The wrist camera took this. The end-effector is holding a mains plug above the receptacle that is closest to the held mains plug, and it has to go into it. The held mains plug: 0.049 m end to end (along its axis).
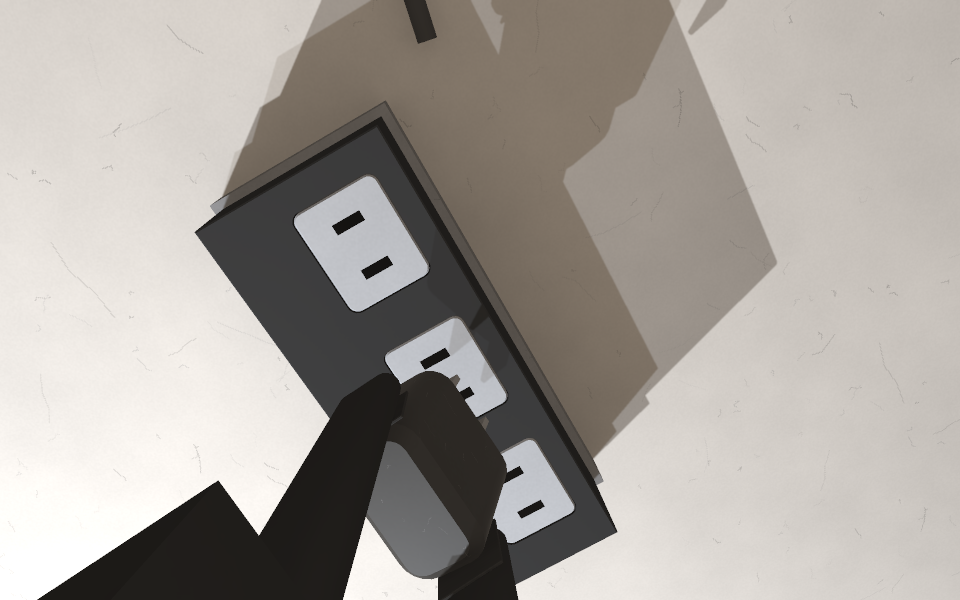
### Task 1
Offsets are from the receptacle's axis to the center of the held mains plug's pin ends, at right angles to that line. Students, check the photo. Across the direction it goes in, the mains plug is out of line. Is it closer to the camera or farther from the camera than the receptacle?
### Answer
Farther

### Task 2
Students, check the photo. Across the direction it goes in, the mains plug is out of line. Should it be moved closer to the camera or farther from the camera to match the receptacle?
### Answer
Closer

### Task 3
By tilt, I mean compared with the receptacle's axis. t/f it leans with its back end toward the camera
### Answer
true

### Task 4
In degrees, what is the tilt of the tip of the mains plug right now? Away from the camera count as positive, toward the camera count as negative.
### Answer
+6.1°

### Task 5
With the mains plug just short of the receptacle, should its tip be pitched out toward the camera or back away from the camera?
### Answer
Out toward the camera

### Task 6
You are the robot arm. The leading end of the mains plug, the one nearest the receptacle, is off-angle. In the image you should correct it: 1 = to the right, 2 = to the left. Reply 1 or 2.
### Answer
2

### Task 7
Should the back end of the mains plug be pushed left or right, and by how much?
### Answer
Right, 16.1°

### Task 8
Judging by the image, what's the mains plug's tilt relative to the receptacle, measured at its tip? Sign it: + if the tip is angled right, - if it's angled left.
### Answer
16.1°

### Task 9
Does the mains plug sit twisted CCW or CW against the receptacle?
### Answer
It sits twisted 5.3° CCW.

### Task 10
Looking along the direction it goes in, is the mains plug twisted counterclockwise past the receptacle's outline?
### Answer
Yes.

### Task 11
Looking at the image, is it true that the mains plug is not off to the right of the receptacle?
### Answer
No
